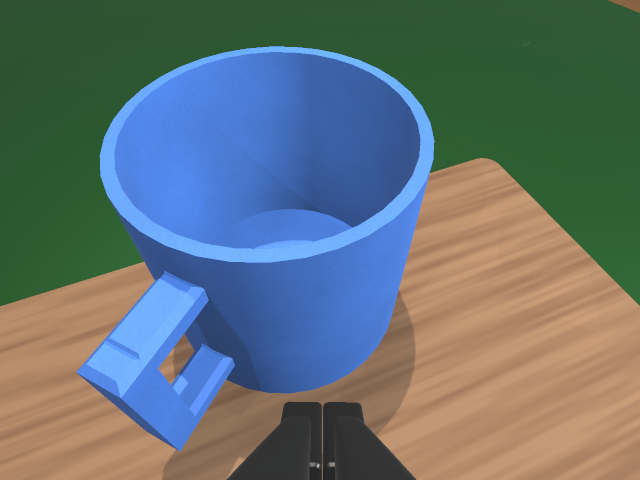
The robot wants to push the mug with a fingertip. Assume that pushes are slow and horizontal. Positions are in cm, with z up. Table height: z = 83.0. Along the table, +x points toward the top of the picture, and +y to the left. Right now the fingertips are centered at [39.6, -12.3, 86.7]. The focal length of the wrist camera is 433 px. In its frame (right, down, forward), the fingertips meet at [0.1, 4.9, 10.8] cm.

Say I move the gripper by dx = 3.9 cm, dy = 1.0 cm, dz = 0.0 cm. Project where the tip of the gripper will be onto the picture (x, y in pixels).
[289, 297]

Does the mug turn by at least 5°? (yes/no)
no

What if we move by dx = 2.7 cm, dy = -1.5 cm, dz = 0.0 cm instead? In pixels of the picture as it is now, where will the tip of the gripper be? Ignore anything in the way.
[374, 335]

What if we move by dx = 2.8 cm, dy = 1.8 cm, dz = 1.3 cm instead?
[255, 309]

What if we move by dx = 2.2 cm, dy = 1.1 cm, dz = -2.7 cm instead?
[288, 386]

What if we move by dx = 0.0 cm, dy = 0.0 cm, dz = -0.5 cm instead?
[322, 439]

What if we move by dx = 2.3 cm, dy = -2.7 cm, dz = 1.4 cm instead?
[427, 324]
